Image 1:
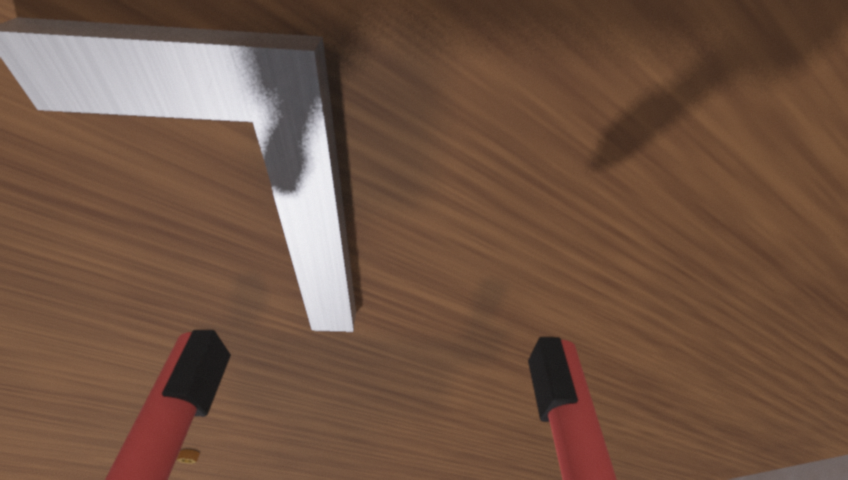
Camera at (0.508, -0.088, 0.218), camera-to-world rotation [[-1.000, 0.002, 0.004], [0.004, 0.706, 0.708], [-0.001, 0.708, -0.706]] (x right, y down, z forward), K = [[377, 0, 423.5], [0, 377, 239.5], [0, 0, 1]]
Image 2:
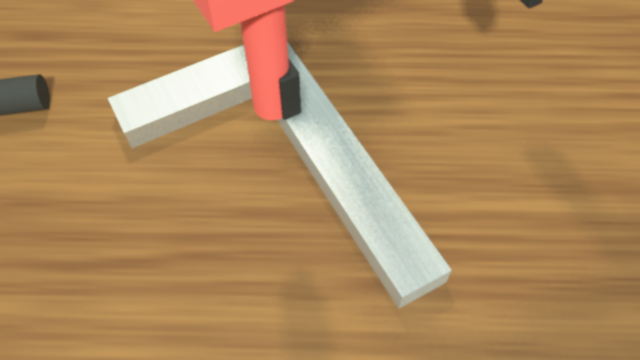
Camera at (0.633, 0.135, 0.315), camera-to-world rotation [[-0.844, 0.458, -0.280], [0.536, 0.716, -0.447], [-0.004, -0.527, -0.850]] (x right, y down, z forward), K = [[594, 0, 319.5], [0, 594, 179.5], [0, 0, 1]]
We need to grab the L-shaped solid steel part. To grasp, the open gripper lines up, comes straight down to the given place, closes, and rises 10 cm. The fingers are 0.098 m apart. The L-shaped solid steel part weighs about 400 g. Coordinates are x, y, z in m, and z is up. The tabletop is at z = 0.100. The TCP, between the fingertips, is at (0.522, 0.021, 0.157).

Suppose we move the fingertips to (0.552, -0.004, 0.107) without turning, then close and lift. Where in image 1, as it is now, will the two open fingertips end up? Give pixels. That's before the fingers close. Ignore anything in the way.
(169, 183) and (437, 191)

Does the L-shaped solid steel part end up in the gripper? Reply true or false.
true

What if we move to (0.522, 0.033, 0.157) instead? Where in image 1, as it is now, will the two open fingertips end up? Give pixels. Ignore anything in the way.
(237, 360) and (525, 366)

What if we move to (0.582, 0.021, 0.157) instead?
(35, 343) and (346, 349)
